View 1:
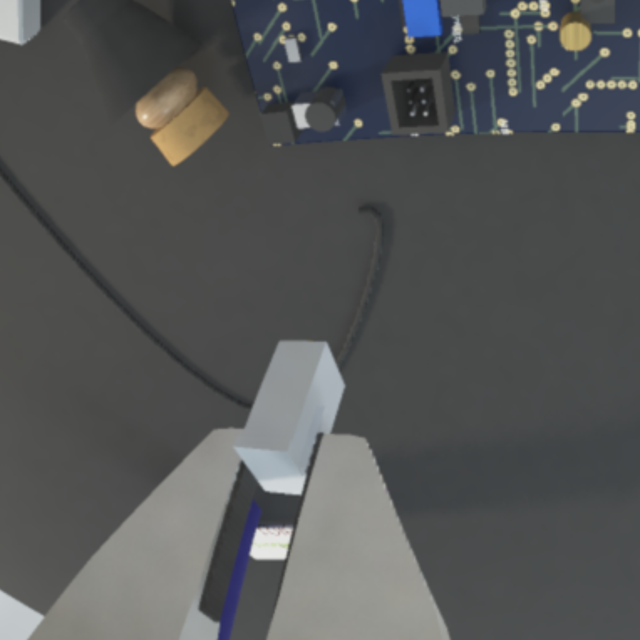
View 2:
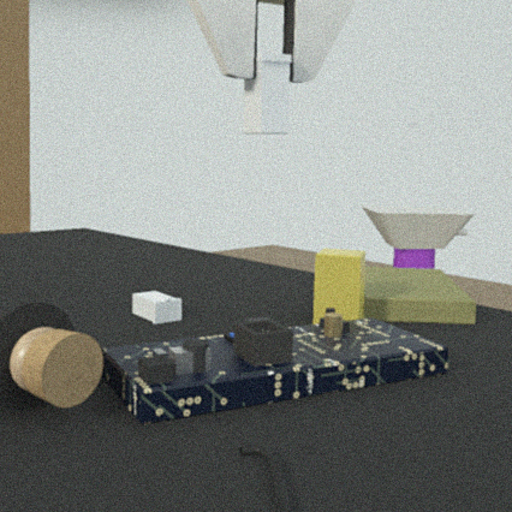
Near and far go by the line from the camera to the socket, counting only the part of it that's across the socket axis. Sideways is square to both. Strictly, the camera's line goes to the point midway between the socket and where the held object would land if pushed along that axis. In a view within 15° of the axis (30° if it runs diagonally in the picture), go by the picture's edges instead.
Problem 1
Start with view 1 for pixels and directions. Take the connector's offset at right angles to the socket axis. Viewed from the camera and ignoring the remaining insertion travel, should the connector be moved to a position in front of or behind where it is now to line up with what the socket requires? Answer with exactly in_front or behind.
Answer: in_front
